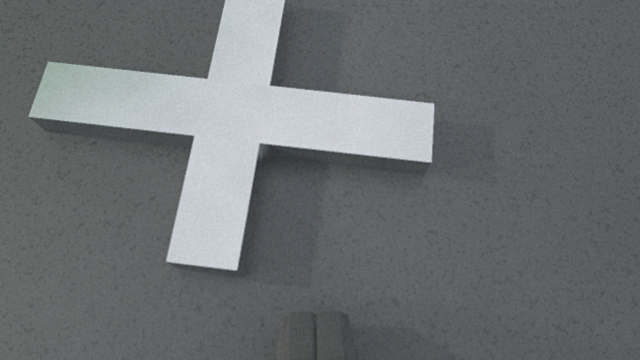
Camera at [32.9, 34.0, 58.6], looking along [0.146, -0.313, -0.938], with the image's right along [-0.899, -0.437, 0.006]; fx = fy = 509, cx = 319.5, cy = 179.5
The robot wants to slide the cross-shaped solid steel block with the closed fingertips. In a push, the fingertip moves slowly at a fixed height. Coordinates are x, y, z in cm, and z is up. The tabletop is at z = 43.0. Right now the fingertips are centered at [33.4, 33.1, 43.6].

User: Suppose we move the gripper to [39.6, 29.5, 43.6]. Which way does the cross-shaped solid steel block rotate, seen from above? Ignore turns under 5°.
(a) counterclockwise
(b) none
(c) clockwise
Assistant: c
